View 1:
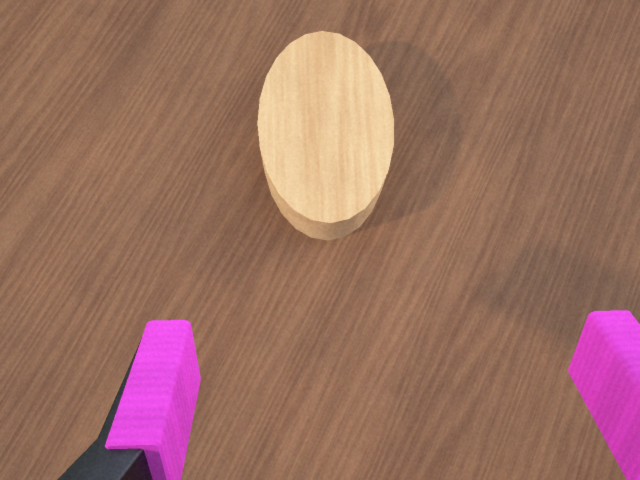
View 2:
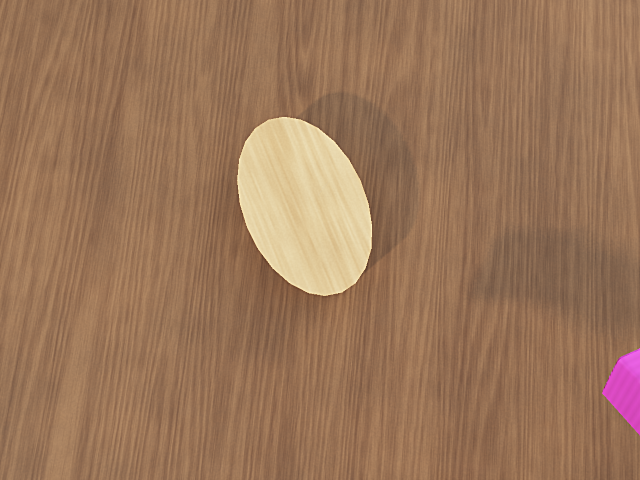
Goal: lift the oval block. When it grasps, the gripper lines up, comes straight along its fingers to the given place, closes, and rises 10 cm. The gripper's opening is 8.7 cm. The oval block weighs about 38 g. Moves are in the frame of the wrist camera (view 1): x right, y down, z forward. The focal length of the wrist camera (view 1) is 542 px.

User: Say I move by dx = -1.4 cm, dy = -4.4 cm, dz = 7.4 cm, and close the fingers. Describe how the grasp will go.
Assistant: It's held firmly, and lifts cleanly.

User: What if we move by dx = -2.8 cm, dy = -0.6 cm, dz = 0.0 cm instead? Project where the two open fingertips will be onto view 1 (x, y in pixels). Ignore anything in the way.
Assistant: [72, 322] and [454, 314]
